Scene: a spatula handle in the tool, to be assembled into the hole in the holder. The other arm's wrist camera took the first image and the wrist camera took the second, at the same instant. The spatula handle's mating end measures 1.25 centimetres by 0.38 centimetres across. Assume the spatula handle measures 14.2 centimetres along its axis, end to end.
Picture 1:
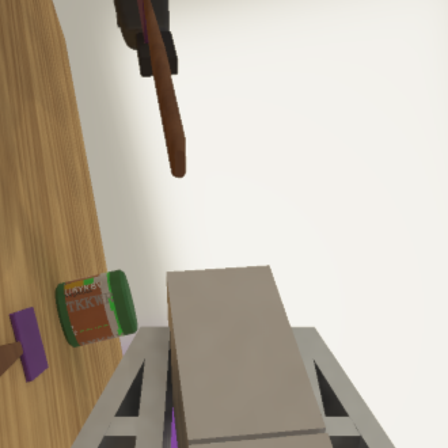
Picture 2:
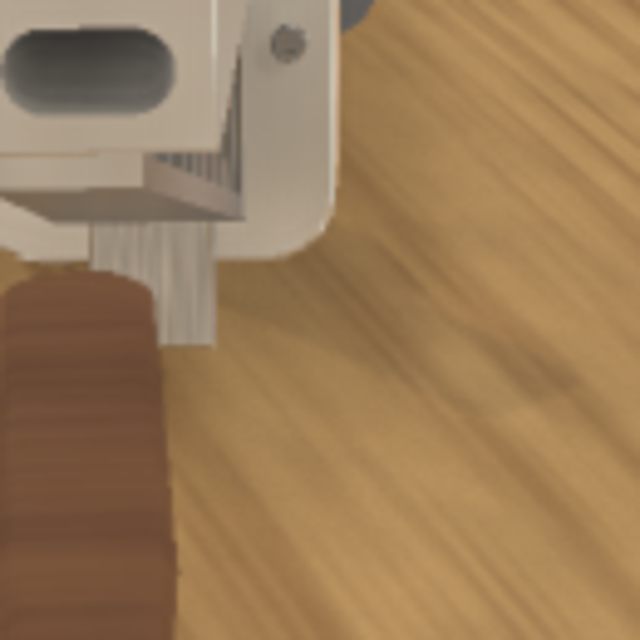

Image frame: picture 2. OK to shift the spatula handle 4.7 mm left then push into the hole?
Not yet. Tilt the spatula handle's tail end 7° left, pivoting on its leading end. Then make that move, and slide it straight in.
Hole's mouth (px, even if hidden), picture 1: (216, 328)
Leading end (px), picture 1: (180, 164)
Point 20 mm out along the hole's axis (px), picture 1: (203, 264)
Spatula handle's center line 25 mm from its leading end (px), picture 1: (169, 111)
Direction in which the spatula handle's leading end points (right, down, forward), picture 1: [0.14, 0.69, -0.71]
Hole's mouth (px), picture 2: (87, 72)
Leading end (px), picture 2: (76, 285)
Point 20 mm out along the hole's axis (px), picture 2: (65, 135)
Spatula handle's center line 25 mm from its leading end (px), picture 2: (79, 411)
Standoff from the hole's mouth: 54.7 mm
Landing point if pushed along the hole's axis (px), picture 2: (134, 85)
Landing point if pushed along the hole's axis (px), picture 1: (209, 307)
